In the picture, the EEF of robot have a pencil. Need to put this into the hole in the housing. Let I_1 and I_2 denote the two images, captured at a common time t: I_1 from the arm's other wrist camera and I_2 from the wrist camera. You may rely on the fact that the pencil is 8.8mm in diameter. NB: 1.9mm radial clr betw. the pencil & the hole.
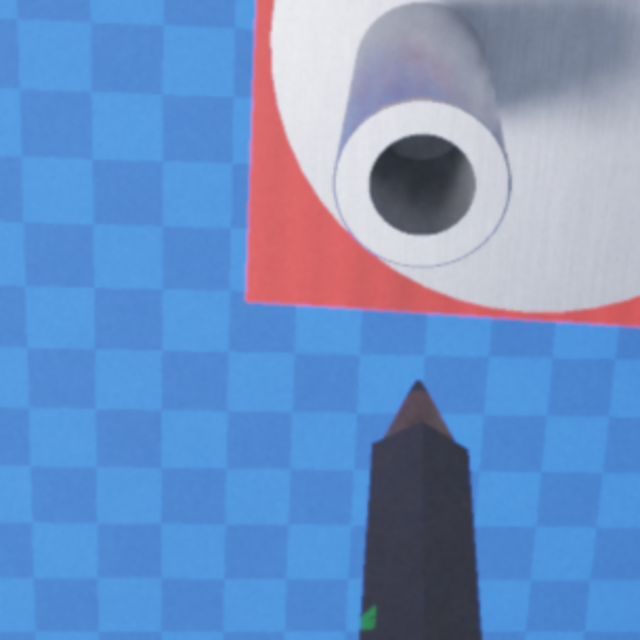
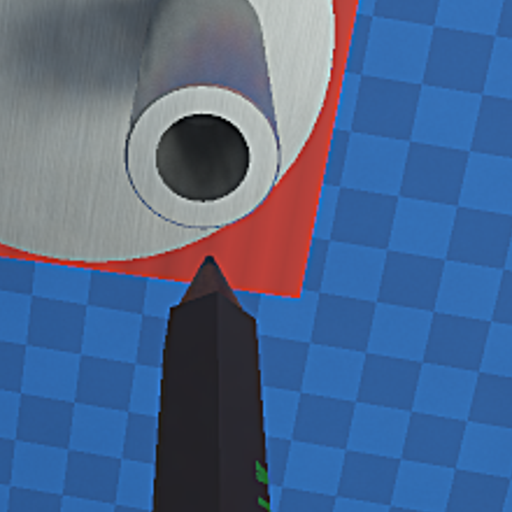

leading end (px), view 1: [418, 384]
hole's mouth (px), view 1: [422, 185]
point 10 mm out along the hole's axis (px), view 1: [422, 213]
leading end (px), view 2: [209, 259]
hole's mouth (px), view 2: [202, 158]
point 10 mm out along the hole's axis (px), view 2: [202, 186]
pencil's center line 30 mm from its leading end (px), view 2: [209, 430]
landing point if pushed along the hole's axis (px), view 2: [209, 122]
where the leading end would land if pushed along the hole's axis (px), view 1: [418, 227]

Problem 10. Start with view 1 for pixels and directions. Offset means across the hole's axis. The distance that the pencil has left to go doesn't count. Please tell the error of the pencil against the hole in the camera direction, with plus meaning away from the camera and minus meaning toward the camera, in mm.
+5.1 mm

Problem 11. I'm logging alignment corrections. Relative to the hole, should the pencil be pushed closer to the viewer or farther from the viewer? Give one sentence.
It should be pushed closer to the viewer.

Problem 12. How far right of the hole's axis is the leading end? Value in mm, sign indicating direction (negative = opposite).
-0.5

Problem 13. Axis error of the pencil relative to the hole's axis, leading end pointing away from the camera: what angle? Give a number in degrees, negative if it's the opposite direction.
0

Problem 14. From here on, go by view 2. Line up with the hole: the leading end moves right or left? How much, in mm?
left, 0.9 mm

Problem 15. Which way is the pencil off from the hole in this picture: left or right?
right
